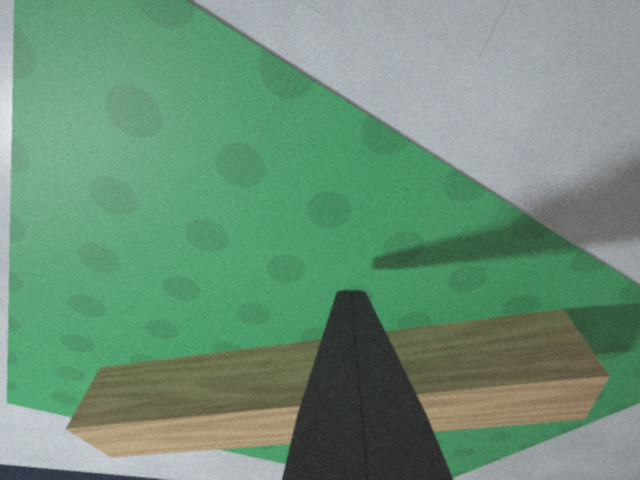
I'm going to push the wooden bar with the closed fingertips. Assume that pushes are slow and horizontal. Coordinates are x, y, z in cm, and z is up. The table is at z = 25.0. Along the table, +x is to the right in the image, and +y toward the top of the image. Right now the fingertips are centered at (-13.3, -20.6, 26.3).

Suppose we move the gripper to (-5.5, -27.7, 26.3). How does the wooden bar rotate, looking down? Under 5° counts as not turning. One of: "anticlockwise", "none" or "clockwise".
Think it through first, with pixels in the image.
The push goes from (350, 294) to (499, 392).
In the image, it goes mostly right.
The center of mass is at (316, 390). Projected to the push's height, it's at (316, 385).
The push's line passes above the center of mass.
Pushing right, above the center of mass, turns it clockwise.
Answer: clockwise

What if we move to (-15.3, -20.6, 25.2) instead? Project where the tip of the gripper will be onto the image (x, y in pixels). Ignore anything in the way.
(297, 272)

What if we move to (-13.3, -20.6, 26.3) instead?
(350, 294)

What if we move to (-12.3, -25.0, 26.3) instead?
(367, 360)

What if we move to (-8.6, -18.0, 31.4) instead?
(605, 397)
